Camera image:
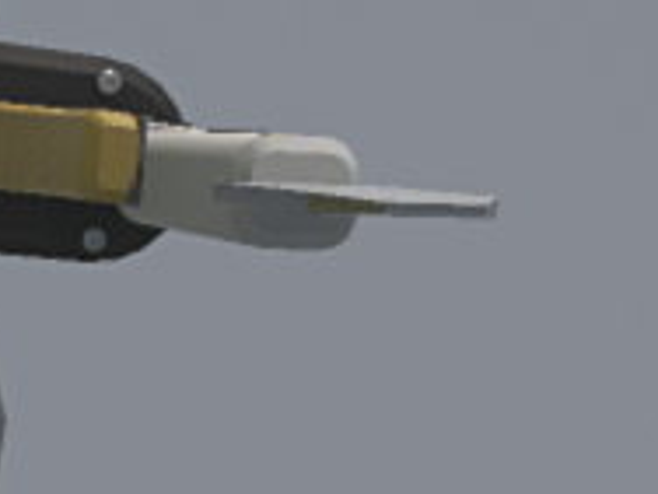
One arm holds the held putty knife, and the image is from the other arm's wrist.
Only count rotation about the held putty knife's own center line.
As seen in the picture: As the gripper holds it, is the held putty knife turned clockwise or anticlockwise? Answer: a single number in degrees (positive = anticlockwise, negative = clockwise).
4

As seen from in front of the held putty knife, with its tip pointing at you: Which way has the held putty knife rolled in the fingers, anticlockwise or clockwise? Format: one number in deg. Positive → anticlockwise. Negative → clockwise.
4

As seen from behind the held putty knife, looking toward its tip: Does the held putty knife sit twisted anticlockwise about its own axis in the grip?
no
